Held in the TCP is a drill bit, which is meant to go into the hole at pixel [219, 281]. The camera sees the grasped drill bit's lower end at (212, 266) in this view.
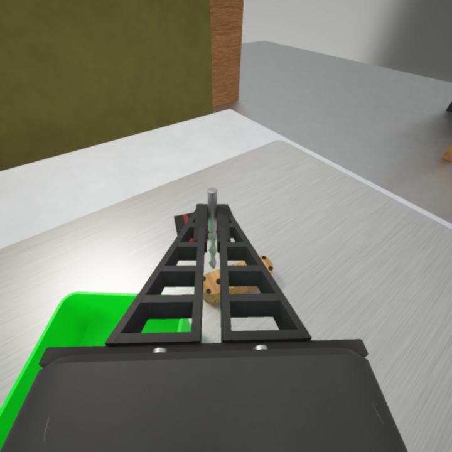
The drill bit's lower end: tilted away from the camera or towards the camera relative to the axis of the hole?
Towards
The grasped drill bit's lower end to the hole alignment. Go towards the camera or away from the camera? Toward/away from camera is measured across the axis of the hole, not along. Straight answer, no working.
Away
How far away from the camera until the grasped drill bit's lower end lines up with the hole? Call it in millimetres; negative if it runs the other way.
13.9
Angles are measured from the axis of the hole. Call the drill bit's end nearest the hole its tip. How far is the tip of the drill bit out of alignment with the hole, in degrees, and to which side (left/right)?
2 degrees, left
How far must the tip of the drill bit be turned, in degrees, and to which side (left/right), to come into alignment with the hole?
2 degrees, right
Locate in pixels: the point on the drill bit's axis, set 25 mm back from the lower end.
(212, 245)
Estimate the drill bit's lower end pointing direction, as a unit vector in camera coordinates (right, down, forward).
[-0.04, 0.75, 0.66]
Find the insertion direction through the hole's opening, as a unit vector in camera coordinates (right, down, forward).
[-0.02, 0.69, 0.72]
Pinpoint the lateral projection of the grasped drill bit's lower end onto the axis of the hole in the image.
(219, 252)
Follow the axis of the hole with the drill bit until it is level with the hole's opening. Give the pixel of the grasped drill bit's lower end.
(213, 294)
